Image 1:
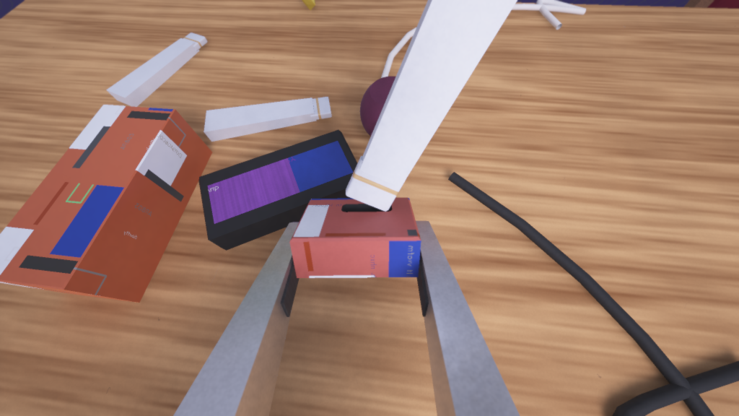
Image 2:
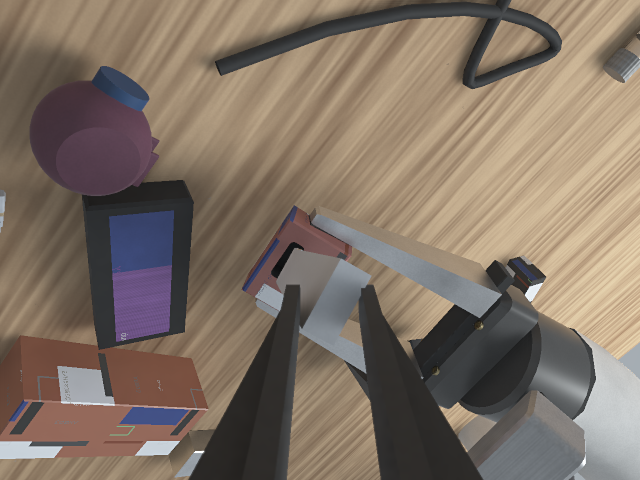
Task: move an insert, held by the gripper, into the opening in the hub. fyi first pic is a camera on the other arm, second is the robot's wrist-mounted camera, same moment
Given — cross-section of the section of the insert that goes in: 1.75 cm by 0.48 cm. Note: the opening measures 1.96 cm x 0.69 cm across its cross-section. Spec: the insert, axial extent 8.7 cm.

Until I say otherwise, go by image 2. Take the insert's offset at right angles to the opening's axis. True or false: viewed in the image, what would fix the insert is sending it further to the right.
False
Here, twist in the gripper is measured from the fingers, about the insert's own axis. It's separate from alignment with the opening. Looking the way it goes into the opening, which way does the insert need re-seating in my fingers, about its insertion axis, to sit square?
Counterclockwise
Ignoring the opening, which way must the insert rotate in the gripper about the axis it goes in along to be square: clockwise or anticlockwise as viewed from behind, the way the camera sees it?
anticlockwise
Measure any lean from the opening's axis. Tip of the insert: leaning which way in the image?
Left
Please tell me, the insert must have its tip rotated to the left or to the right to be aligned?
To the right.
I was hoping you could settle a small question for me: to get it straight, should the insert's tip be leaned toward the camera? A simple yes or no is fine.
Yes
